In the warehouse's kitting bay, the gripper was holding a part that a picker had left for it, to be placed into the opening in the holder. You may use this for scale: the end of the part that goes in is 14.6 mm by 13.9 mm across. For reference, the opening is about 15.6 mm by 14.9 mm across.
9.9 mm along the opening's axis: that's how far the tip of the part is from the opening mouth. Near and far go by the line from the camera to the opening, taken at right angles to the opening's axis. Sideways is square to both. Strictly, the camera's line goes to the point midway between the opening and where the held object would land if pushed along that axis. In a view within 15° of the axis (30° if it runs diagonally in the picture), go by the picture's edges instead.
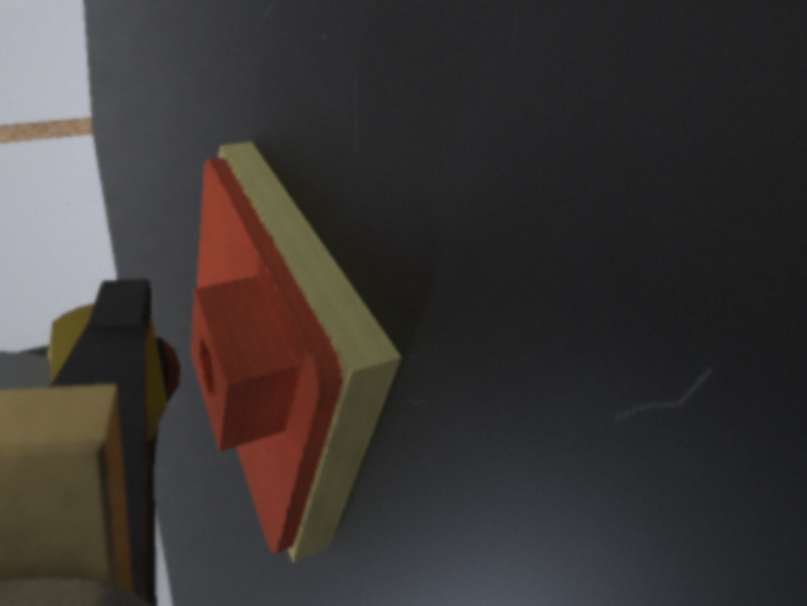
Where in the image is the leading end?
(175, 368)

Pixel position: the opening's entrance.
(206, 367)

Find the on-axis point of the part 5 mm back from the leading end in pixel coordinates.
(156, 371)

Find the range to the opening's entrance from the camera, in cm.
15.0 cm

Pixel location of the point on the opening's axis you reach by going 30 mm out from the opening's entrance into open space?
(93, 396)

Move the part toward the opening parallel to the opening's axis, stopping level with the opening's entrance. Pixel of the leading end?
(213, 358)

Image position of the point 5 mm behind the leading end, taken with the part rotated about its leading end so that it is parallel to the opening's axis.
(156, 373)

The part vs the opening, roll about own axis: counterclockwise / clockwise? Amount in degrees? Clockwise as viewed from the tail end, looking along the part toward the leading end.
clockwise, 9°

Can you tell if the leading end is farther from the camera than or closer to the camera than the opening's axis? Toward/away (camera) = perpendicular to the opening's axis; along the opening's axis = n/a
closer

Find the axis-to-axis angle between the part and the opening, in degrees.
9°
